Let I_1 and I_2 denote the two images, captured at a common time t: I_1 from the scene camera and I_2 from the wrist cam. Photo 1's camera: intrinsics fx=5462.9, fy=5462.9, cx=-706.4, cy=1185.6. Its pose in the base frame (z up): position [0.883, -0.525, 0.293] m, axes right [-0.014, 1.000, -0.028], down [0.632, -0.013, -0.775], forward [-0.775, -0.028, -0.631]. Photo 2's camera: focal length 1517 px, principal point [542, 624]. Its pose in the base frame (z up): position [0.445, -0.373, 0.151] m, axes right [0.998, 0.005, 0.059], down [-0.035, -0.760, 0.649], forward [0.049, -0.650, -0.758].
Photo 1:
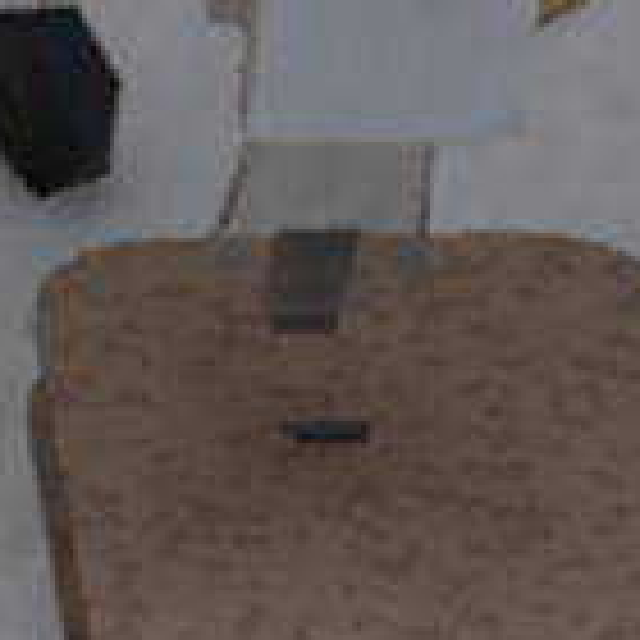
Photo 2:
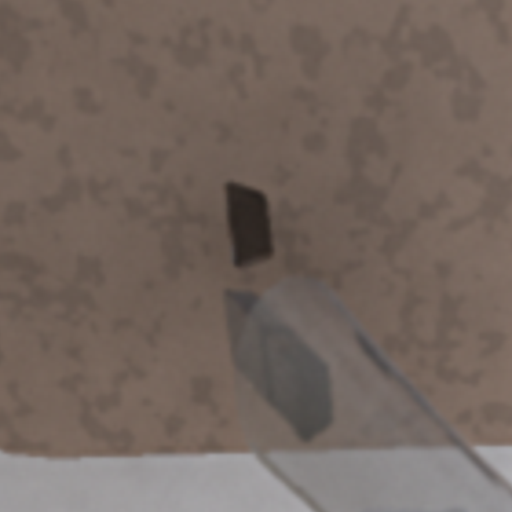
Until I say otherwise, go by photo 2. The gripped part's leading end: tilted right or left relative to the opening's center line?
Left
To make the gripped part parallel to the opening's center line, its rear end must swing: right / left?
Left
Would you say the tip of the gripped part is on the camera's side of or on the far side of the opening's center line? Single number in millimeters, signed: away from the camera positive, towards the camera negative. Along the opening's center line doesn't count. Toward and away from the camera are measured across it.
3.4
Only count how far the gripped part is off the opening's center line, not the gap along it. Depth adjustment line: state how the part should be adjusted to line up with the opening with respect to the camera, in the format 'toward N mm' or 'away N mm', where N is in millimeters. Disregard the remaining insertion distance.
toward 3.4 mm
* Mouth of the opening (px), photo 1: [328, 432]
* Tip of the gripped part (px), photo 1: [302, 320]
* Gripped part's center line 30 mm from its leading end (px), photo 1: [337, 155]
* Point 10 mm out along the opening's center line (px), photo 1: [337, 342]
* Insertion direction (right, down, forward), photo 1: [0.03, 0.78, 0.63]
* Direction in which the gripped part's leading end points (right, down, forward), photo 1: [0.07, 0.35, 0.93]
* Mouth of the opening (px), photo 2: [249, 226]
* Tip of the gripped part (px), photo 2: [242, 323]
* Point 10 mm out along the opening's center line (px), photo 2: [239, 275]
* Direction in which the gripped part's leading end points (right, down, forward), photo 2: [-0.56, -0.57, 0.60]
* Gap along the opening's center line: 12.5 mm
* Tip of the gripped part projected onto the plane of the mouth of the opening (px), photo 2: [253, 259]
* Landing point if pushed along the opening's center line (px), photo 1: [291, 433]
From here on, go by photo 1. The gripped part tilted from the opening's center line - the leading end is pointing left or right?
Left
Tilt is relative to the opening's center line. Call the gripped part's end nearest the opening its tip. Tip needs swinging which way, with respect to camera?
Toward the camera.
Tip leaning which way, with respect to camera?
Away from the camera.
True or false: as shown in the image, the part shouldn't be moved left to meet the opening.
True
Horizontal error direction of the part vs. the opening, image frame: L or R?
L
